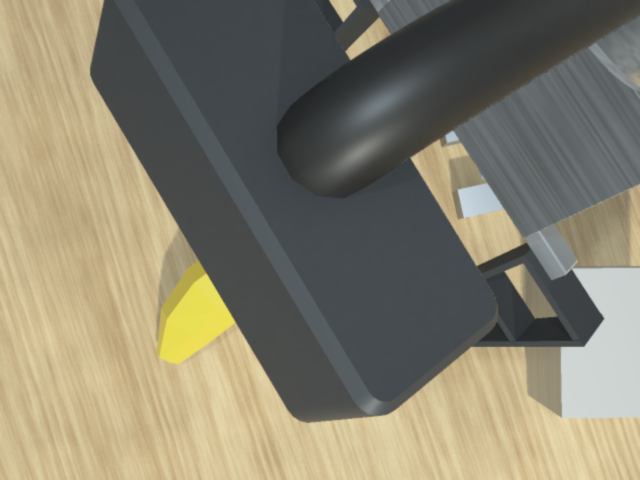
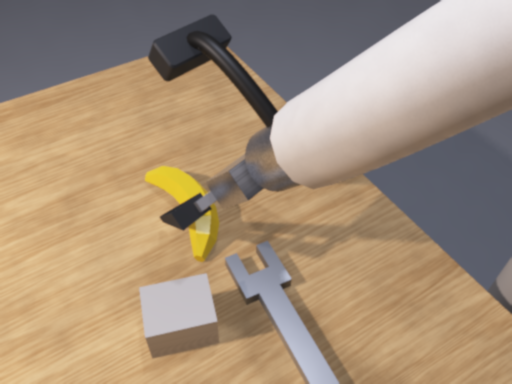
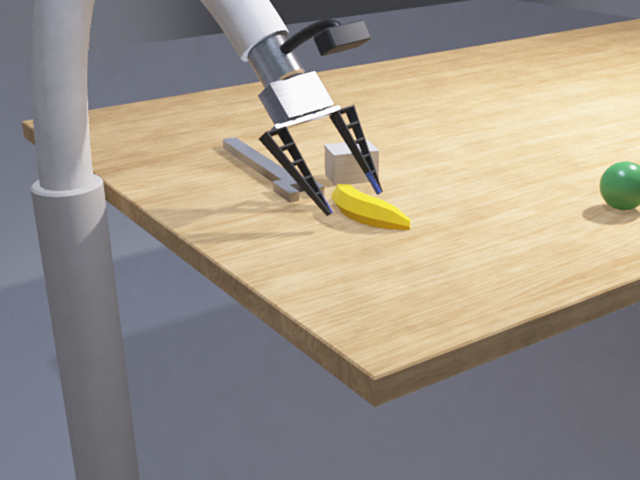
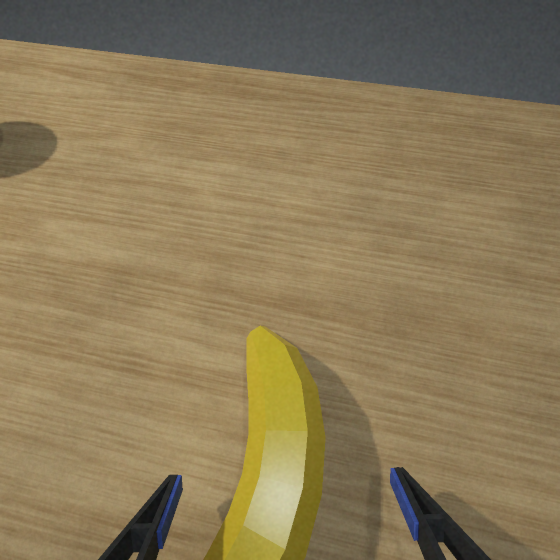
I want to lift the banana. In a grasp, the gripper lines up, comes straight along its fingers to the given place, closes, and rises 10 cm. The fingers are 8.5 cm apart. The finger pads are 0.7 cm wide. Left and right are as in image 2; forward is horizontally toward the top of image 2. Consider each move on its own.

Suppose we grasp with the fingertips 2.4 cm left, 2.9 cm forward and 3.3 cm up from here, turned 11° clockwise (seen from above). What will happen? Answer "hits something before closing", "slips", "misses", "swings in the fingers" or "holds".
misses

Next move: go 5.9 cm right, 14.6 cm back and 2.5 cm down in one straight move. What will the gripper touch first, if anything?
The block

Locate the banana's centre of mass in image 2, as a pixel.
[189, 202]

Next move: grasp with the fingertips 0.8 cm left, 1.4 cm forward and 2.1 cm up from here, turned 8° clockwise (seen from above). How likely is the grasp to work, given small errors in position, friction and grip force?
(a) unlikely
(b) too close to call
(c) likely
a

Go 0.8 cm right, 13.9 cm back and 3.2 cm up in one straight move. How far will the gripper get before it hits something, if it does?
About 8.7 cm

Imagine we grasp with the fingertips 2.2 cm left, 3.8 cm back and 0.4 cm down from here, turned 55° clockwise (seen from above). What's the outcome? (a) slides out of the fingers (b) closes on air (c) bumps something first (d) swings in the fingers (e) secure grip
c

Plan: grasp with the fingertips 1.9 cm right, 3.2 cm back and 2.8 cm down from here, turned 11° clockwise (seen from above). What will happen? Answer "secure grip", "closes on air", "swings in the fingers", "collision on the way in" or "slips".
collision on the way in

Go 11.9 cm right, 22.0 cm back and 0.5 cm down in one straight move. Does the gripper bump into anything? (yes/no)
yes
